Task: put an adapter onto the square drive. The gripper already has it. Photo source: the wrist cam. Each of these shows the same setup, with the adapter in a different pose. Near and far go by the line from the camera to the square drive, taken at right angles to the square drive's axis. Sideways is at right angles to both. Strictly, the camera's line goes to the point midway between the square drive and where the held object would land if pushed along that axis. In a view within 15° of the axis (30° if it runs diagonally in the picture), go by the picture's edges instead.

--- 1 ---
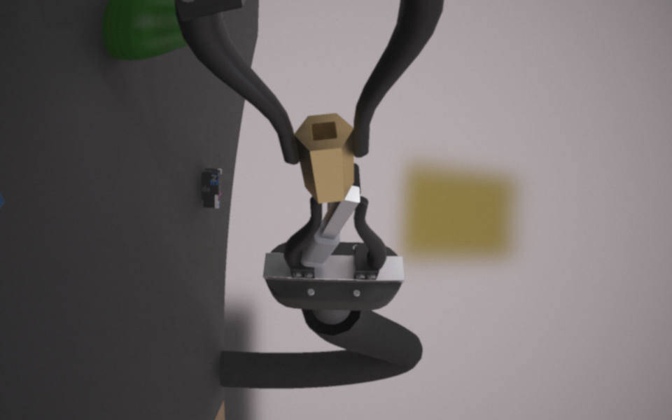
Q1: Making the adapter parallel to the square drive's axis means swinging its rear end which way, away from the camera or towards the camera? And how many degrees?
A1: Away, 8 degrees

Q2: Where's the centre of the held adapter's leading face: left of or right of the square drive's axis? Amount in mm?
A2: Left, 11 mm

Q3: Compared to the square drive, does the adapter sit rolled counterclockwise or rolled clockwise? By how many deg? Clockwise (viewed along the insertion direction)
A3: Counterclockwise, 6 degrees

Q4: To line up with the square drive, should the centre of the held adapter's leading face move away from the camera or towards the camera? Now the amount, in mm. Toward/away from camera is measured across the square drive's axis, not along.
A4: Away, 5 mm

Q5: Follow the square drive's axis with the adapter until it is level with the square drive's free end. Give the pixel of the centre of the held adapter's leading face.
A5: (327, 189)

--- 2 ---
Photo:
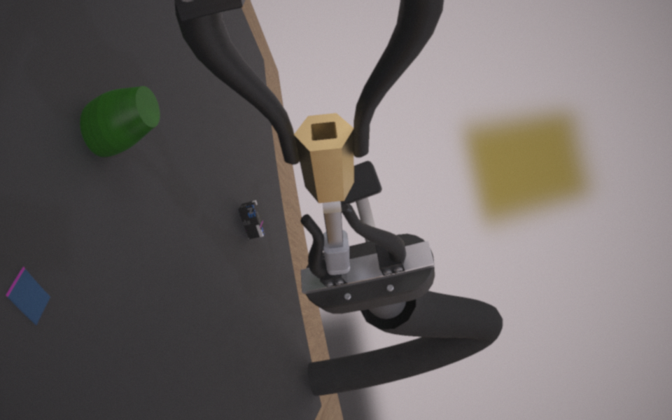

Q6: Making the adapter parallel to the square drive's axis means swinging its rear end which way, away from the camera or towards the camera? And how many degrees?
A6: 0 degrees

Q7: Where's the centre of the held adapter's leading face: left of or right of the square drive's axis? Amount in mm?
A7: 0 mm

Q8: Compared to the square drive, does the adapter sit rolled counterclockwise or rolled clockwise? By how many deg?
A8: 0 degrees

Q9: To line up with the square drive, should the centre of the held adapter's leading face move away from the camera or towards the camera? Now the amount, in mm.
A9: 0 mm

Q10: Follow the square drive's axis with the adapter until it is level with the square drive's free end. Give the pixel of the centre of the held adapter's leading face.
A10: (331, 205)

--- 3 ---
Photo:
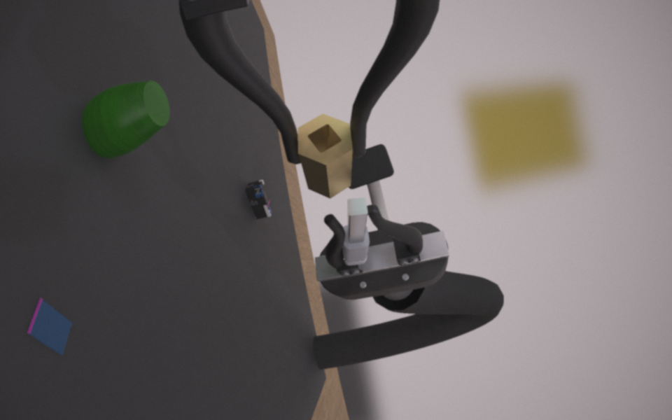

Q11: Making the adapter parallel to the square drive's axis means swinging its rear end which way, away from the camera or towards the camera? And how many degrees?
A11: Away, 7 degrees

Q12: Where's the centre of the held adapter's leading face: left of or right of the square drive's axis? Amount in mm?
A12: Left, 14 mm

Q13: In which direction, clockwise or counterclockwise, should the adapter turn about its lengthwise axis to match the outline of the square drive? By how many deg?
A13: Clockwise, 28 degrees

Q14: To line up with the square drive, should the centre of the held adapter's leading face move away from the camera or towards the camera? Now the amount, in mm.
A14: Towards, 9 mm

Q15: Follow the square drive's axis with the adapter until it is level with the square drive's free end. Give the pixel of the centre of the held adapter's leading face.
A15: (330, 191)

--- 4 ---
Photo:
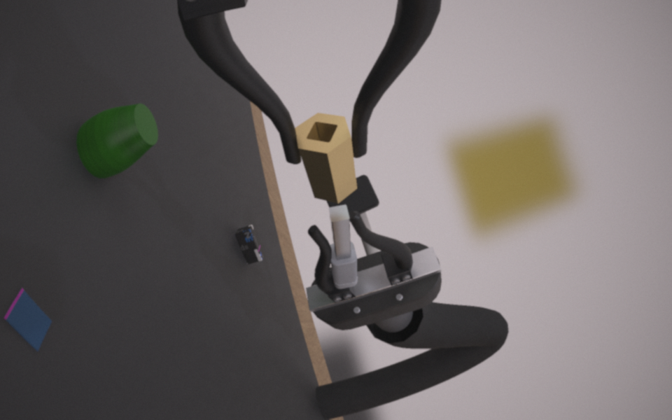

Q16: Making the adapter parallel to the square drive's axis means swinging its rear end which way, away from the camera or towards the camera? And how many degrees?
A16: Away, 6 degrees

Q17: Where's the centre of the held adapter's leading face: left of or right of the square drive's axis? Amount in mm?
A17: Left, 1 mm

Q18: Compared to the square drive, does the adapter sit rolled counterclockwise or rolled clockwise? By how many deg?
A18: Clockwise, 30 degrees

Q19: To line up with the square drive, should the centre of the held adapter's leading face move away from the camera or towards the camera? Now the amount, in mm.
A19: Towards, 3 mm

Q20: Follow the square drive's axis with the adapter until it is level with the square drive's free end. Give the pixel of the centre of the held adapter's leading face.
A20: (336, 208)

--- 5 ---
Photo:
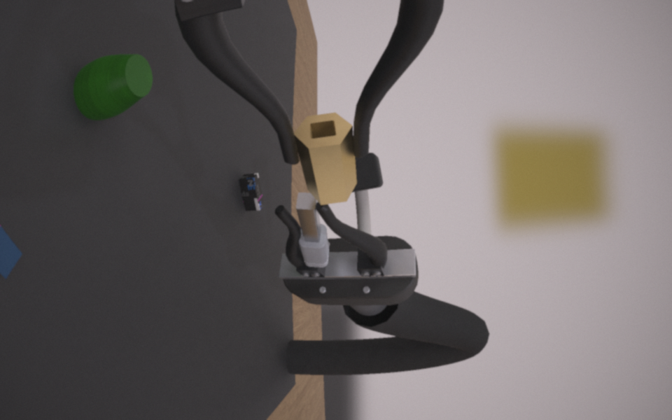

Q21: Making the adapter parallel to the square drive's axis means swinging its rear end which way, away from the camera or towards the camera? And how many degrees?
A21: Towards, 8 degrees

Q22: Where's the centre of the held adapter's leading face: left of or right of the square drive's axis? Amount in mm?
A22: Right, 13 mm

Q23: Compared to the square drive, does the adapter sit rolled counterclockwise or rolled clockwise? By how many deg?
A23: Counterclockwise, 10 degrees

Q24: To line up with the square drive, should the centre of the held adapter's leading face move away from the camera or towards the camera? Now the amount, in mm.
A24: Towards, 1 mm

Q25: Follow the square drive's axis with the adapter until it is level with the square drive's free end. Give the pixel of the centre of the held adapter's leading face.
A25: (332, 196)

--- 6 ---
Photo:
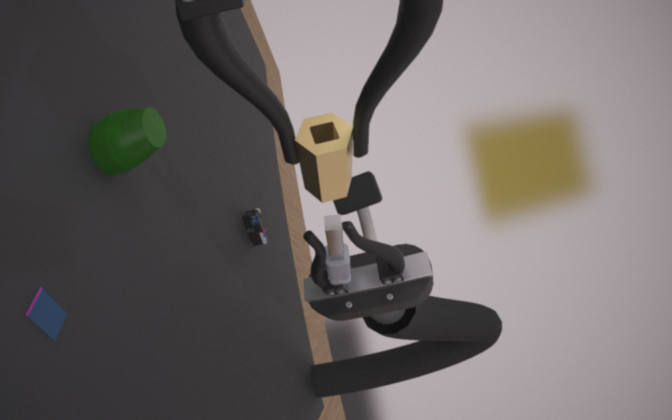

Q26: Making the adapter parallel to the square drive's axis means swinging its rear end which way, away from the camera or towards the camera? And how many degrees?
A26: Away, 4 degrees

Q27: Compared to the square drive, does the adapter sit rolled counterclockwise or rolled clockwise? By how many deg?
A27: Counterclockwise, 11 degrees

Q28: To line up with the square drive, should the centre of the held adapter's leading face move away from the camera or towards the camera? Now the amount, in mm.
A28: Towards, 5 mm

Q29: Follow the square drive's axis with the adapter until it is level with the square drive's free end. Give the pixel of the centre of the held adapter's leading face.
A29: (332, 214)

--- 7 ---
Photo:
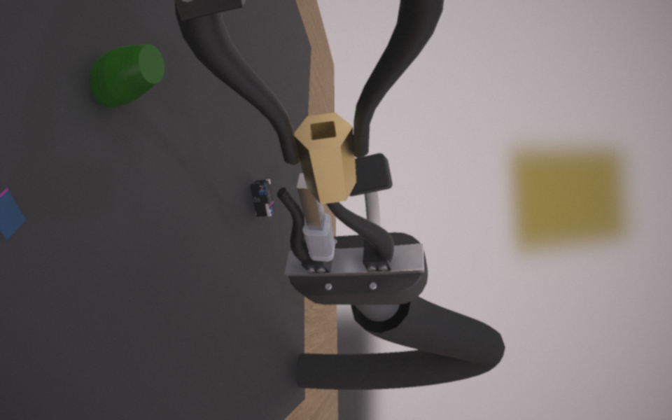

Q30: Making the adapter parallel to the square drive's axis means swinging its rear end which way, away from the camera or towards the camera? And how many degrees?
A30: Towards, 1 degree

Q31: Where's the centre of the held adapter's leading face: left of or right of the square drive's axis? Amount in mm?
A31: Right, 11 mm

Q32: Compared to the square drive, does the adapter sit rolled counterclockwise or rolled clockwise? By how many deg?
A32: Counterclockwise, 11 degrees

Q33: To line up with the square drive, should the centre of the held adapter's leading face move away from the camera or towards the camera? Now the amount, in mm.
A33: Away, 8 mm

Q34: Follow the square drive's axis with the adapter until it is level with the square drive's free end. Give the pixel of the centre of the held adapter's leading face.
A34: (332, 189)

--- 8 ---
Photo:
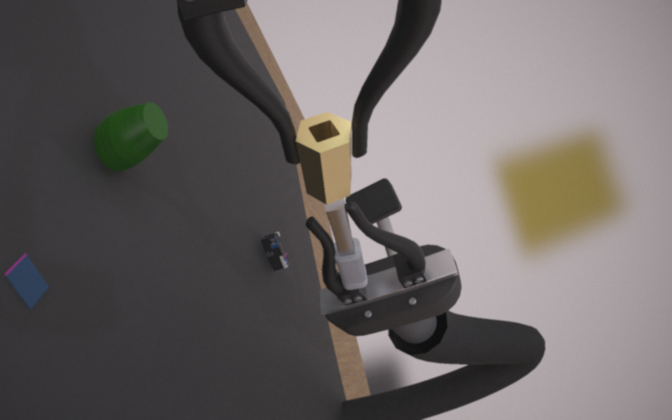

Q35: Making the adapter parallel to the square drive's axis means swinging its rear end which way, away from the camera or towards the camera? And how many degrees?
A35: Away, 10 degrees

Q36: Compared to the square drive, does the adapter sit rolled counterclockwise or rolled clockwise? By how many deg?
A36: Counterclockwise, 19 degrees

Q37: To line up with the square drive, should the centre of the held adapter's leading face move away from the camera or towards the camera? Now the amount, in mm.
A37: 0 mm

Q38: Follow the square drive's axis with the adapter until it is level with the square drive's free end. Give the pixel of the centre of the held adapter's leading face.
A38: (334, 203)
